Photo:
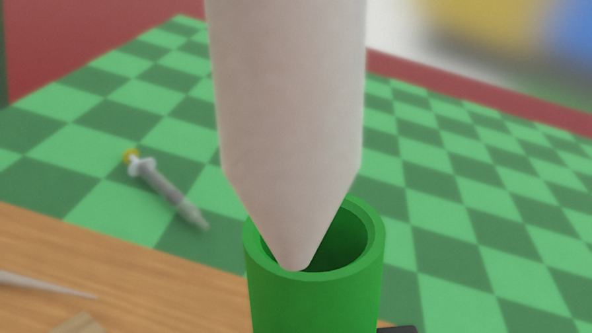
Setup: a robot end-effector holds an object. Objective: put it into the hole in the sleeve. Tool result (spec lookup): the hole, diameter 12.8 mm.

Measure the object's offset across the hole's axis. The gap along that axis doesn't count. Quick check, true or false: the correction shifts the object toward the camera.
False

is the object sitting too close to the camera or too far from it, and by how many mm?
too close to the camera, 8 mm

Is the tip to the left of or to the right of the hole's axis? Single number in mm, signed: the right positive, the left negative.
-2

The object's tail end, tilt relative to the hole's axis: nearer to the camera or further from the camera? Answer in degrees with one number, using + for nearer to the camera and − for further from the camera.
-6

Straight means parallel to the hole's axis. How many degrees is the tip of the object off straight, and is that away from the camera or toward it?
6°, toward the camera
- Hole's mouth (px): [313, 228]
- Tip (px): [294, 261]
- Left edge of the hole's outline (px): [259, 229]
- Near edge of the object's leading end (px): [294, 271]
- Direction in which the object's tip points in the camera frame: [0.02, 0.90, 0.43]
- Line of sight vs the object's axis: 53 degrees
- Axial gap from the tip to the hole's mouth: 3 mm
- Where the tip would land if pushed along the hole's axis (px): [295, 282]
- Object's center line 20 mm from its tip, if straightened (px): [287, 65]
